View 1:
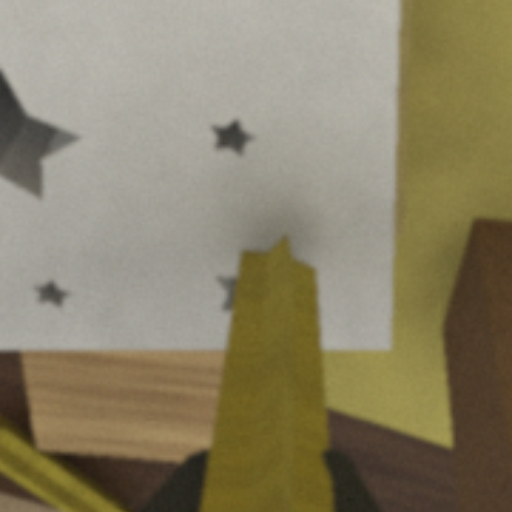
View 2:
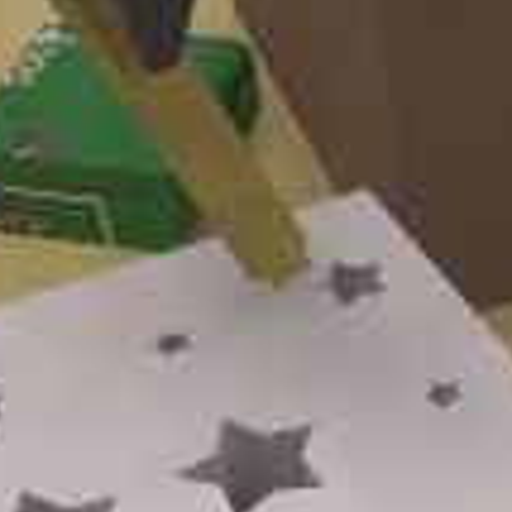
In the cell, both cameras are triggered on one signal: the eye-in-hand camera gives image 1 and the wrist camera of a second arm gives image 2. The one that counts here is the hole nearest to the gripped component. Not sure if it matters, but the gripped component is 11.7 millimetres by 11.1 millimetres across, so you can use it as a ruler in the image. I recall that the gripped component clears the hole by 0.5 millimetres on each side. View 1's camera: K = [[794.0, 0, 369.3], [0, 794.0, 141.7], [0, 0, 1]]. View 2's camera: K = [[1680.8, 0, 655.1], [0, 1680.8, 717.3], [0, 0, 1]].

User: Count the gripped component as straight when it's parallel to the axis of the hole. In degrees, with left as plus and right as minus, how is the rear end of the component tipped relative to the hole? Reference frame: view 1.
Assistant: -1.7°

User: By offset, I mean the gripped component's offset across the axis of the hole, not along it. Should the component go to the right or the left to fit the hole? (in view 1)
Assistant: It should go to the left.

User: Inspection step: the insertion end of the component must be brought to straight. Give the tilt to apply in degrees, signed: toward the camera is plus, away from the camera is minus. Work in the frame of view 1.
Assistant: 21.4°

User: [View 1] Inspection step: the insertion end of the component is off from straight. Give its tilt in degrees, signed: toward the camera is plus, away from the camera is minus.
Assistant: -21.4°

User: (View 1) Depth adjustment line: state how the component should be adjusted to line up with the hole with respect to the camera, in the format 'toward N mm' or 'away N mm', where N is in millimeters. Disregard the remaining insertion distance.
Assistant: away 9.7 mm
